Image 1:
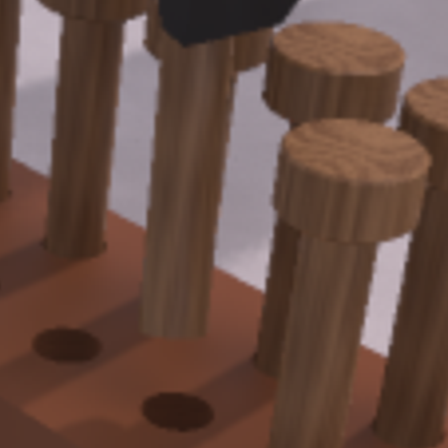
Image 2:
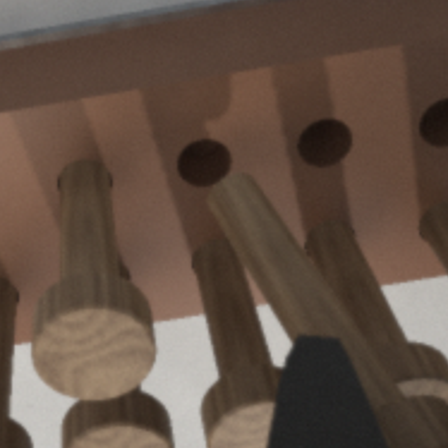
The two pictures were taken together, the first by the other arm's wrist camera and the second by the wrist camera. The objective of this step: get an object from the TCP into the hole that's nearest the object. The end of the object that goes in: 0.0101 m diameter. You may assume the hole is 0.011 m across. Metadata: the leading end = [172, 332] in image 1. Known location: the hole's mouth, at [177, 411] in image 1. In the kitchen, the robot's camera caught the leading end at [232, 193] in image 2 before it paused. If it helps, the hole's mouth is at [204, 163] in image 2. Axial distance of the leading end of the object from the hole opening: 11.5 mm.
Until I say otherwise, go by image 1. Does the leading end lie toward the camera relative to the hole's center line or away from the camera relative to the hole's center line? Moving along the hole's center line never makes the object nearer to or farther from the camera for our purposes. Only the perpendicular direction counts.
away

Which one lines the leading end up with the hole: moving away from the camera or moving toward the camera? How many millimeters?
toward, 3.0 mm

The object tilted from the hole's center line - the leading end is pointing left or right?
right

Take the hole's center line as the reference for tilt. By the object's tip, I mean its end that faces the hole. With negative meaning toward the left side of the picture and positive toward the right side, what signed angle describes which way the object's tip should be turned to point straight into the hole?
-2°

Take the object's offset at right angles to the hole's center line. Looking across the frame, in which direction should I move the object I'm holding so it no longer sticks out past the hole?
To the right.

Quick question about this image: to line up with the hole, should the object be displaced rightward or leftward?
It should be displaced rightward.

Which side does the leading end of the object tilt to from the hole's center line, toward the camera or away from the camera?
toward
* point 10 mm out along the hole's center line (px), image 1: [184, 352]
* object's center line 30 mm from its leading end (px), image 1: [190, 123]
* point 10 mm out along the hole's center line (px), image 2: [211, 189]
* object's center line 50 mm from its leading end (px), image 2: [371, 408]
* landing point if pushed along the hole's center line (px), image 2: [222, 163]
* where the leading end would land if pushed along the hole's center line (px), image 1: [164, 399]

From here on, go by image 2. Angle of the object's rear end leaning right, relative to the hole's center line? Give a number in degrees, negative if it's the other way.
11
